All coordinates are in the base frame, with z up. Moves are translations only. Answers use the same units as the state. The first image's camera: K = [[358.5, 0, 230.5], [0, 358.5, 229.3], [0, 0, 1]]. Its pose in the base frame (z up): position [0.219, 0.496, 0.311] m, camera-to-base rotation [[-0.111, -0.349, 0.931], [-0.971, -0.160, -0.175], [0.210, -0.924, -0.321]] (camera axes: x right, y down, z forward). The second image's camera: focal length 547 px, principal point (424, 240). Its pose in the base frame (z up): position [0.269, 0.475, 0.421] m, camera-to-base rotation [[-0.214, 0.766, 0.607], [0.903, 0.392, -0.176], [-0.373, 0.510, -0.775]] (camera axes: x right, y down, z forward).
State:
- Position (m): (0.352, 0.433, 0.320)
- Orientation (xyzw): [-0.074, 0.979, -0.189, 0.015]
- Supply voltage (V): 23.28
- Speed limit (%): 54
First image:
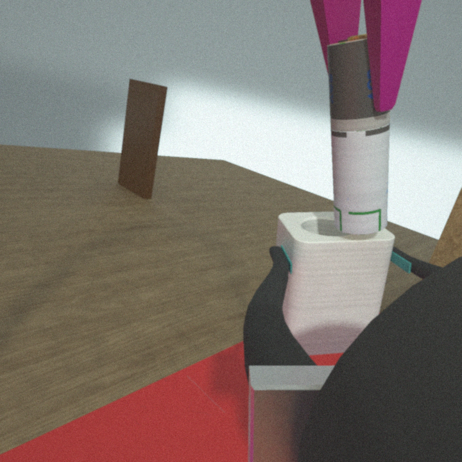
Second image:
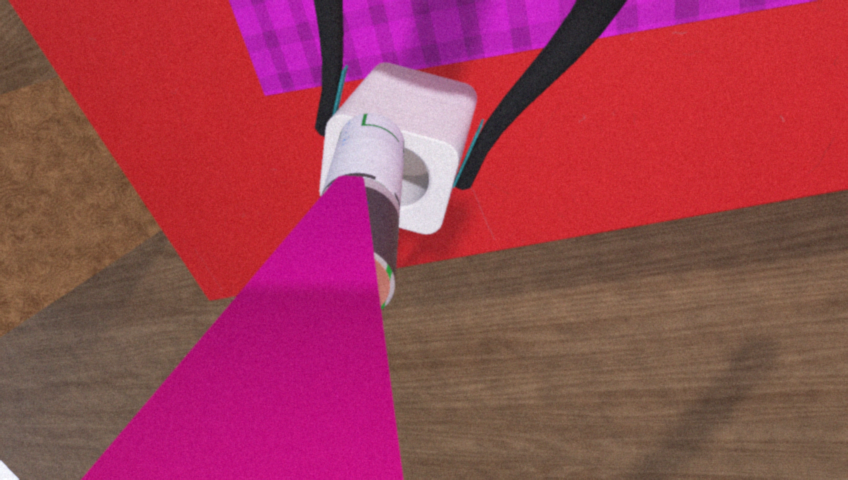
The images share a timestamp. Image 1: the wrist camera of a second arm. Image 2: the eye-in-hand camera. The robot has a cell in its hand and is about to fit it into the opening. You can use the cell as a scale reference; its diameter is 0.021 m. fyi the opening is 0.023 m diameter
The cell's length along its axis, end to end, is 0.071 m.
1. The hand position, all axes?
(0.352, 0.433, 0.320)

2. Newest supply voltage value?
23.28 V
